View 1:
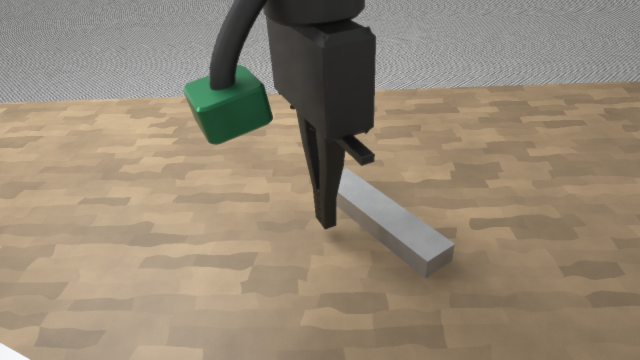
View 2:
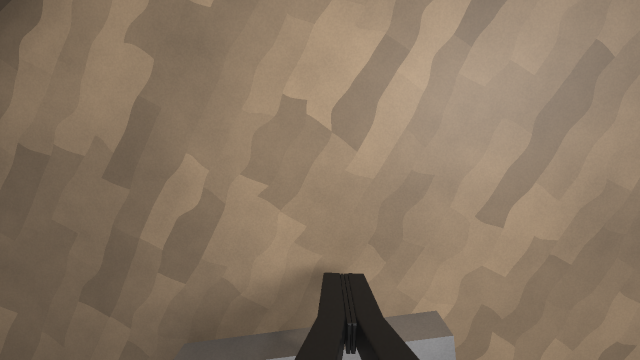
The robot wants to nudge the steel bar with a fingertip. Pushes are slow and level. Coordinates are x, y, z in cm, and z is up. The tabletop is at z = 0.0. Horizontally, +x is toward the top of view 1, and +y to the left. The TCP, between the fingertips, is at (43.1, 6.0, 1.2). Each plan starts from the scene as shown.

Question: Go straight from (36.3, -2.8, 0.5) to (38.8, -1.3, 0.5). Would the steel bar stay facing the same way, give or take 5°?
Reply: Yes

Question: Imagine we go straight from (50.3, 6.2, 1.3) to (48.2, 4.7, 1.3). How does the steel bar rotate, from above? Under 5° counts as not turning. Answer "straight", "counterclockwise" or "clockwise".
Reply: straight

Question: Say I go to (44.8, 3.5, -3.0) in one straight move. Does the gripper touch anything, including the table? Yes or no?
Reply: Yes

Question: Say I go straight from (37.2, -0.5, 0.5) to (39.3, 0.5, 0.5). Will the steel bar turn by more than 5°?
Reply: No.

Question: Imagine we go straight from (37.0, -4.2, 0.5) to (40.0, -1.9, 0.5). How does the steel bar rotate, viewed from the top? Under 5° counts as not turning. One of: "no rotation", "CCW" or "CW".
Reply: no rotation

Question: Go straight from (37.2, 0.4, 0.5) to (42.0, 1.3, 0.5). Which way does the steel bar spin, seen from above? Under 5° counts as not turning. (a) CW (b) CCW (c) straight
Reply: b

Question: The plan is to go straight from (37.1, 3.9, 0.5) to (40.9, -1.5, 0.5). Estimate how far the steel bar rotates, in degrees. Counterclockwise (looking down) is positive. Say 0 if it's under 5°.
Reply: 22

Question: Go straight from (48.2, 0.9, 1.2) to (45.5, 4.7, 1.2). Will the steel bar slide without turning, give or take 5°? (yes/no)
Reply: no

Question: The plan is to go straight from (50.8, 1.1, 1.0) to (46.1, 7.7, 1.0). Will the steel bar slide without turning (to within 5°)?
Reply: No.

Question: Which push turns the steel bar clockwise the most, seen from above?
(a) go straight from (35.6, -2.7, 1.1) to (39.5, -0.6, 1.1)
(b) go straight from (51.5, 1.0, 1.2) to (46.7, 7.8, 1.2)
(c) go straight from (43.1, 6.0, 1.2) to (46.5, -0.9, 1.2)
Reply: (c)

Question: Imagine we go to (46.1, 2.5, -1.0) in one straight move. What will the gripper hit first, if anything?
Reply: The steel bar
